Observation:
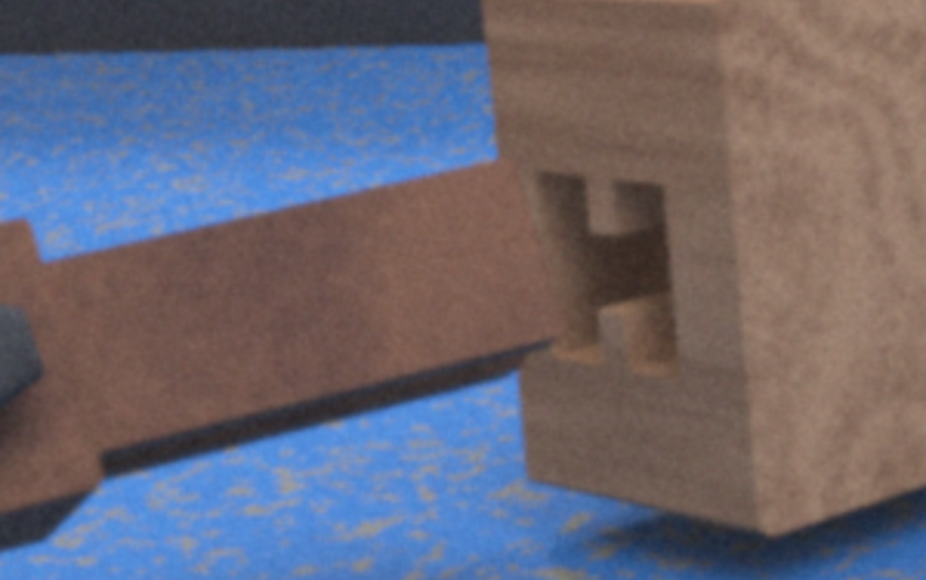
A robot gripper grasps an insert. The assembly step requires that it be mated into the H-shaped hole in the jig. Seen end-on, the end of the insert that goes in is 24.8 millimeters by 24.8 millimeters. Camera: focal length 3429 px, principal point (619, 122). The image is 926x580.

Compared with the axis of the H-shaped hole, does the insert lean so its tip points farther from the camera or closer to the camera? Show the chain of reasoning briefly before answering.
If it were straight, the insert would be seen about 52° from end-on
It's seen about 68° from end-on
Its tail end leans 68 - 52 = 16° farther from the camera, so its tip points closer to the camera
Final answer: closer
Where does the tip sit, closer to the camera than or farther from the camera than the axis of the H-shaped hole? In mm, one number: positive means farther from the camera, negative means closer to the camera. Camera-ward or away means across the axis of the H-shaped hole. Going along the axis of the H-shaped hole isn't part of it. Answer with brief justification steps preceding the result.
Tip at (515, 267), H-shaped hole at (606, 273)
Gap along the axis ≈ 25.3 mm
Pushed straight in, it lands at (655, 232)
Its miss has a component of 56.6 px closer to the camera
Scale that way ≈ 4.53 px/mm
Offset = 56.6 / 4.53 = 12.5 mm
Final answer: -12.5
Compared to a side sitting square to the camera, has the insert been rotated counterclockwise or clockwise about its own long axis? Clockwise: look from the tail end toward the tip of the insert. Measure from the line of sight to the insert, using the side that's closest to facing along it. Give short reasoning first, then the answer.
Across its tip, its midline runs from (490, 189) to (539, 346)
Square to the camera, that would run from (495, 186) to (534, 349)
So it's rolled about 11° counterclockwise
Final answer: counterclockwise
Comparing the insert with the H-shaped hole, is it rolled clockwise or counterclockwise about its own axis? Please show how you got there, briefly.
Across its tip, its midline runs from (490, 189) to (539, 346)
Matched to the H-shaped hole, that would run from (503, 187) to (526, 348)
So it's rolled about 25° counterclockwise
Final answer: counterclockwise
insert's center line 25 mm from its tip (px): (343, 309)
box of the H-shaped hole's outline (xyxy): [537, 171, 678, 377]
